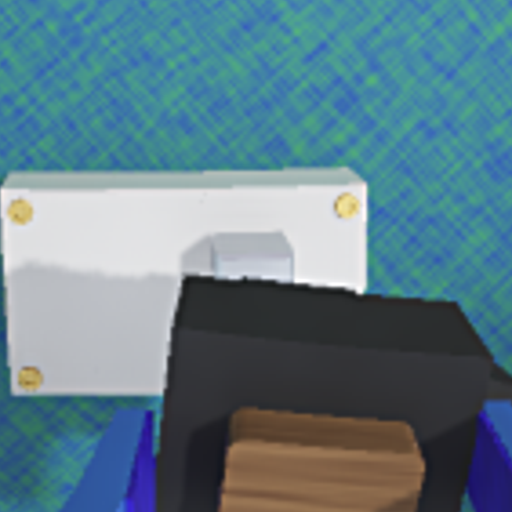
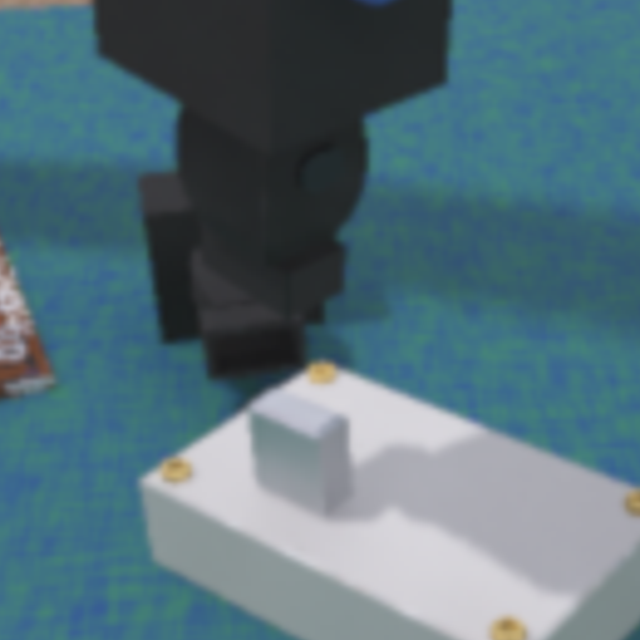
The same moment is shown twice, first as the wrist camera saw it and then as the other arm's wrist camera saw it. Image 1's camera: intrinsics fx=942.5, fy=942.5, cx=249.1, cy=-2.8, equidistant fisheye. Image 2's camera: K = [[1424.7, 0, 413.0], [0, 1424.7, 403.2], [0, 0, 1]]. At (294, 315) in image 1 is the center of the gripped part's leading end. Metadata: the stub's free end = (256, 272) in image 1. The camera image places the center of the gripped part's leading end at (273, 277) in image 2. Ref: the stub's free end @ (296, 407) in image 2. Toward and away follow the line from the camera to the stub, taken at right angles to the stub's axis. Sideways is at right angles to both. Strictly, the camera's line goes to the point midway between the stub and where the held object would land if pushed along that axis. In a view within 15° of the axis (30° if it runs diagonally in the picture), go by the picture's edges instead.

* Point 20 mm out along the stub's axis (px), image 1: (268, 299)
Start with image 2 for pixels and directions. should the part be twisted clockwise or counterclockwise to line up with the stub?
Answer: counterclockwise
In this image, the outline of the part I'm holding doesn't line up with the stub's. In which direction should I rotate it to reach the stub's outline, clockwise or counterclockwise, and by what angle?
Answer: Counterclockwise, 7.2°.
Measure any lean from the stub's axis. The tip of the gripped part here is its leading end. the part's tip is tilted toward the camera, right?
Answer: no
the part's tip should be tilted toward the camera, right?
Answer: yes
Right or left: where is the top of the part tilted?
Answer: right
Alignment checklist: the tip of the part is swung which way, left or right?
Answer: left
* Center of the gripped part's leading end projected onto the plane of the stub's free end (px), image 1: (275, 276)
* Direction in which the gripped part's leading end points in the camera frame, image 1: [0.00, 0.00, 1.00]
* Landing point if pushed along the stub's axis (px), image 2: (284, 397)
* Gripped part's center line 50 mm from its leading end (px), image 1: (308, 414)
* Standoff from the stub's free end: 27.0 mm
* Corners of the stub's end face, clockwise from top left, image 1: (222, 261), (290, 258), (290, 283), (222, 285)
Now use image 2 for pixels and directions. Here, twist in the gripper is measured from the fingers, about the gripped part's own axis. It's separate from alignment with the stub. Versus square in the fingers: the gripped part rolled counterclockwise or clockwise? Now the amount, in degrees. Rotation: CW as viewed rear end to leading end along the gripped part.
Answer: Clockwise, 7.2 degrees
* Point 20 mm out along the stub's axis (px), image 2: (288, 319)
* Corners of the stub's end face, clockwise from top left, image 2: (255, 401), (277, 387), (338, 413), (317, 428)
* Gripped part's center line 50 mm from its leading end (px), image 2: (270, 27)
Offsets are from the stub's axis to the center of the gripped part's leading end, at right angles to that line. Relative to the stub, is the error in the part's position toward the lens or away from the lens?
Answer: Away from the lens
